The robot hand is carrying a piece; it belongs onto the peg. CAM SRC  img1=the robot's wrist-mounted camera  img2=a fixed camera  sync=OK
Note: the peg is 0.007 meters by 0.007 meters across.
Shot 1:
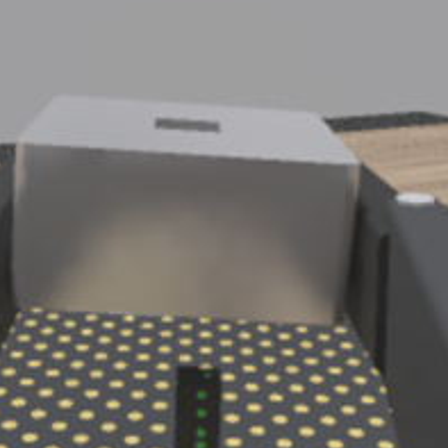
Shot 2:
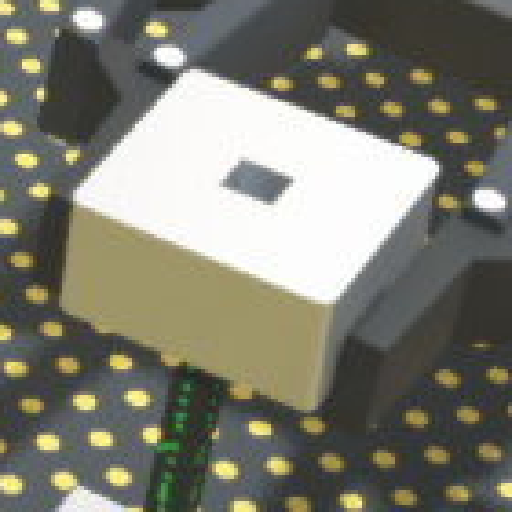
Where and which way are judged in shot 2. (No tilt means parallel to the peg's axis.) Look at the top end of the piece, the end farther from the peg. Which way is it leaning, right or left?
Left
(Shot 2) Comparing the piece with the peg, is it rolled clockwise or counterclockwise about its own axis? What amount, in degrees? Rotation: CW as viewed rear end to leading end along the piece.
0°
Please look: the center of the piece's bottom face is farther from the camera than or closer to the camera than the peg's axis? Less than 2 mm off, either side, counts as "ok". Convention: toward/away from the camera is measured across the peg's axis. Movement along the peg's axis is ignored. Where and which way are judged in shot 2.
ok
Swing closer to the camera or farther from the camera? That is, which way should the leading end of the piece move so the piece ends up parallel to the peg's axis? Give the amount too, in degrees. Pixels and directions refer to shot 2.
Farther, 1°
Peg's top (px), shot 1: x=198, y=376
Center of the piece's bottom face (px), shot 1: x=178, y=265
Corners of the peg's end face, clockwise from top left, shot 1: x=175, y=366, x=219, y=367, x=221, y=386, x=175, y=385
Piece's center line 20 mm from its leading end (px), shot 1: x=187, y=135
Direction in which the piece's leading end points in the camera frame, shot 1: [-0.07, 0.98, 0.19]
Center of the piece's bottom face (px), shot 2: x=240, y=290
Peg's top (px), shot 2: x=200, y=369
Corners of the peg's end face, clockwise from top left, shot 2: x=190, y=350, x=229, y=367, x=210, y=390, x=171, y=372
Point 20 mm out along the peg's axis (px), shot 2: x=220, y=273
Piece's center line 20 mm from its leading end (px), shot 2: x=256, y=190
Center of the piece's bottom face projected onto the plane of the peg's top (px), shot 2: x=221, y=377
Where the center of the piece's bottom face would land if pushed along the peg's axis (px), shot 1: x=175, y=377
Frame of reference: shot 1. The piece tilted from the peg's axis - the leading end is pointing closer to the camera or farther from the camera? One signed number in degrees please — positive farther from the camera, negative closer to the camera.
0
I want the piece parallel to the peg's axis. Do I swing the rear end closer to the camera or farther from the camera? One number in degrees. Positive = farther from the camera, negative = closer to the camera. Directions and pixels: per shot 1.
0
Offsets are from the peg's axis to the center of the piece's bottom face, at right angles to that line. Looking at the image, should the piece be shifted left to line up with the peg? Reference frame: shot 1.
No
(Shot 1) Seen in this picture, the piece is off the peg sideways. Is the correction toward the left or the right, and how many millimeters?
Toward the right, 3.5 mm
